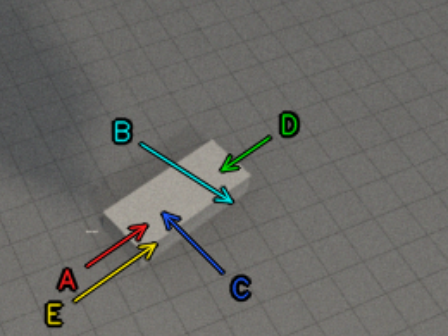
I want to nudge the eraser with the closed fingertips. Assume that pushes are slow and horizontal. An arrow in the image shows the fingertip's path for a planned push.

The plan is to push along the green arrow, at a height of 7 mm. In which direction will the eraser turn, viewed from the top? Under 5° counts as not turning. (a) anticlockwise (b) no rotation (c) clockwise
b
